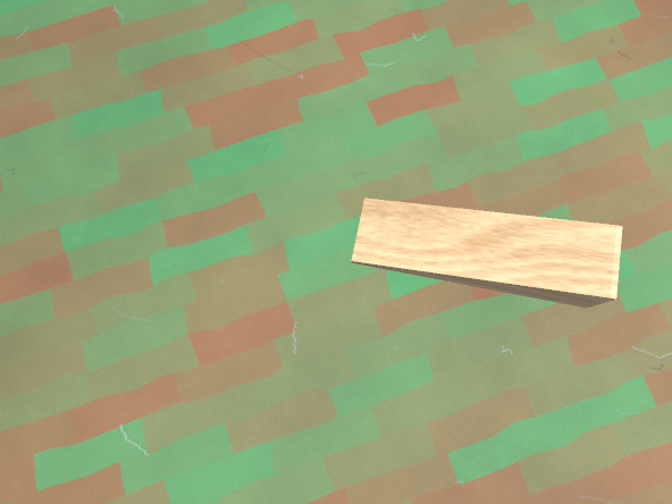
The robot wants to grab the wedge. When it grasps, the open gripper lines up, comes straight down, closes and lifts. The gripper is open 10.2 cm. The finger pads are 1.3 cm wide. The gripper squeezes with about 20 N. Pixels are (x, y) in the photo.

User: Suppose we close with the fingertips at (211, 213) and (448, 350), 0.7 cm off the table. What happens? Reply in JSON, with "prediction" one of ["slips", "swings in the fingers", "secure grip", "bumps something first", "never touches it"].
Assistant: {"prediction": "never touches it"}
